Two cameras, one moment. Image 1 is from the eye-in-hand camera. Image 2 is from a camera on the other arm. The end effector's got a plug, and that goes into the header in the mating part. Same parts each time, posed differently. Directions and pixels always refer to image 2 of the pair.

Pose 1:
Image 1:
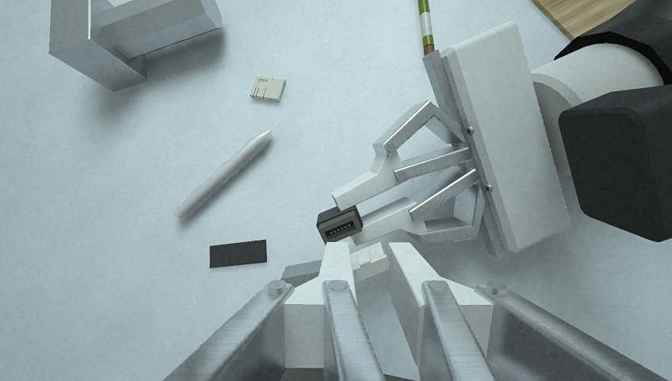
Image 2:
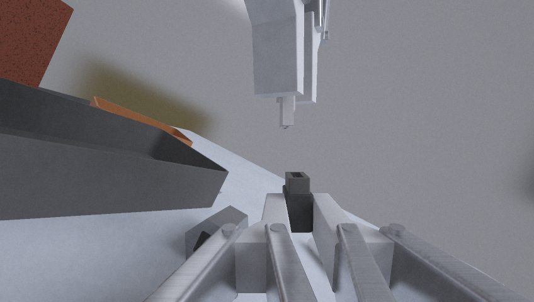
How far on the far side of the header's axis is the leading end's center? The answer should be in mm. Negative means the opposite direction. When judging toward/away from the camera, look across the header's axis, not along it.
-9.2
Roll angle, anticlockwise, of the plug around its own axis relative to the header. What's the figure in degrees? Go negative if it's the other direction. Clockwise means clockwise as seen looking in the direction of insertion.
2
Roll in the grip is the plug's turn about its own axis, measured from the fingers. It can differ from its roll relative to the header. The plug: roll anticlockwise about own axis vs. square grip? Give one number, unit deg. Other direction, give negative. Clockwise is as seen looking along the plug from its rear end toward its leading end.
26
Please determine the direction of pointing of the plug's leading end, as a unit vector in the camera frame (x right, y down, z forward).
[0.00, 1.00, 0.00]
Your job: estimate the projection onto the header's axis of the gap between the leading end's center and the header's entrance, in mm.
22.3 mm

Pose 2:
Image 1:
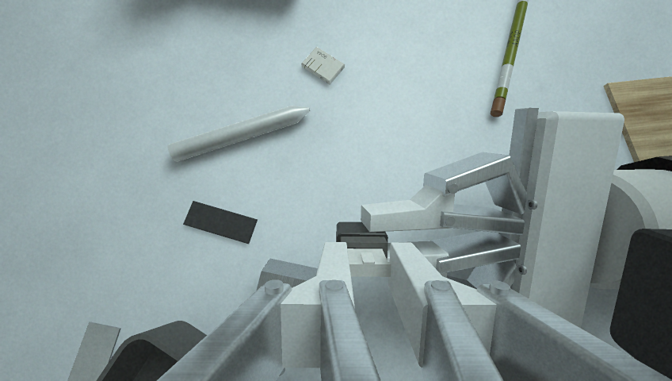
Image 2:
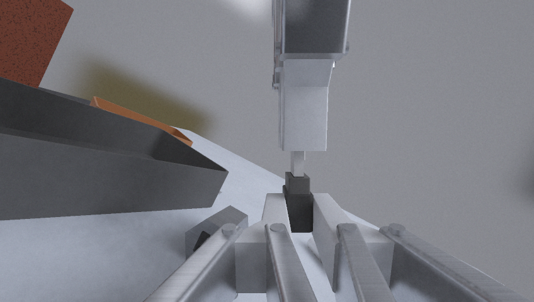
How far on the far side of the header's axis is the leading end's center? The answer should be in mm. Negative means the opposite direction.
0.0
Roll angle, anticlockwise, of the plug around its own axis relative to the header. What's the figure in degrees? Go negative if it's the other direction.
0
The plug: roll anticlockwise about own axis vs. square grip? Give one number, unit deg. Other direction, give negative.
0
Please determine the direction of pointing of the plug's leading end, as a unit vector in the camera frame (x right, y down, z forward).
[0.00, 1.00, 0.06]
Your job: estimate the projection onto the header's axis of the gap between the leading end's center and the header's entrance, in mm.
0.2 mm

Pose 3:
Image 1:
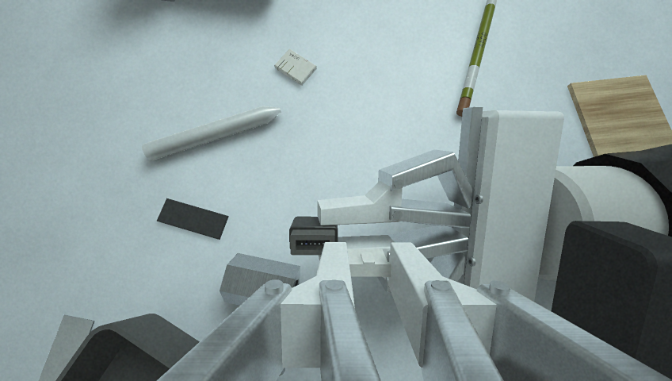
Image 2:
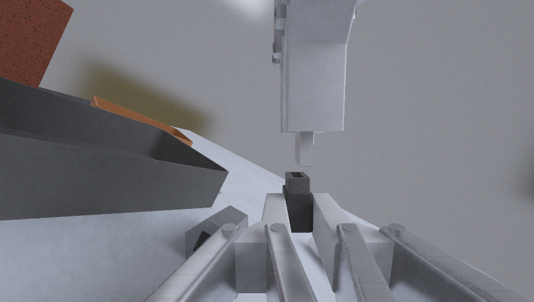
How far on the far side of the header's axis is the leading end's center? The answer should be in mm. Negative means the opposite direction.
-22.2
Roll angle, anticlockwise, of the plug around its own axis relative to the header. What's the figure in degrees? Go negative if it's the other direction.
0
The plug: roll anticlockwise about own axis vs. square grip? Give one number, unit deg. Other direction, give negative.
0
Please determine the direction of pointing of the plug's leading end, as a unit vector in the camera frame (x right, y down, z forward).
[0.00, 1.00, 0.06]
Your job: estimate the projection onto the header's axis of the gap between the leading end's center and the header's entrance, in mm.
7.7 mm

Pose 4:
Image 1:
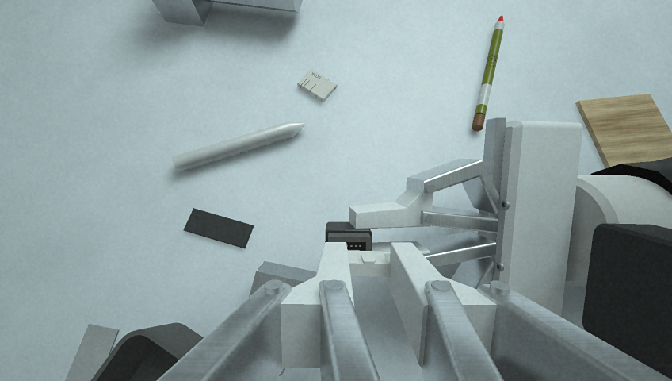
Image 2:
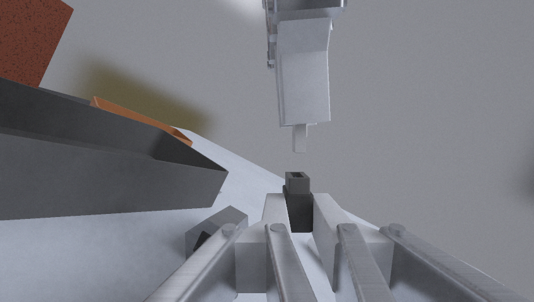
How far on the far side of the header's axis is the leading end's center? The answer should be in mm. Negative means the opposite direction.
-5.4
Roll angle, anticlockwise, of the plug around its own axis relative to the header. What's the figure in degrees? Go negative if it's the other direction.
-1
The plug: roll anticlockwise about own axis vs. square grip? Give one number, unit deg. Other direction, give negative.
-1
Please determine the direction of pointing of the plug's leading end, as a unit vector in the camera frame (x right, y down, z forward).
[0.00, 1.00, 0.06]
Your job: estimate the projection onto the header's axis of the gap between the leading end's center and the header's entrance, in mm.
11.3 mm

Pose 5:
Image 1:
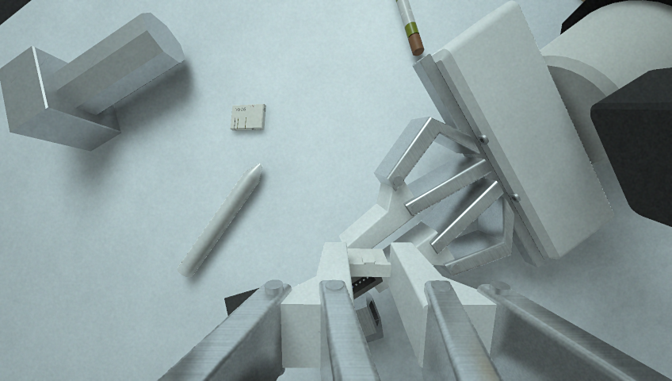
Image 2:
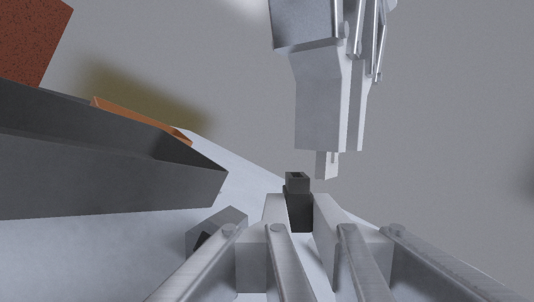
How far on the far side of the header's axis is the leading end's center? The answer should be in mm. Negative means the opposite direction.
-8.2
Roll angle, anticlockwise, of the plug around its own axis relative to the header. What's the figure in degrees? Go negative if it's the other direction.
-36
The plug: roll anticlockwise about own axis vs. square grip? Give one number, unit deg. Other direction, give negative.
-1
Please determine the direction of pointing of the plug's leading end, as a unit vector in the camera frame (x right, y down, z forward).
[-0.05, 1.00, 0.07]
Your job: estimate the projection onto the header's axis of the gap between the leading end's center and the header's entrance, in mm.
0.4 mm
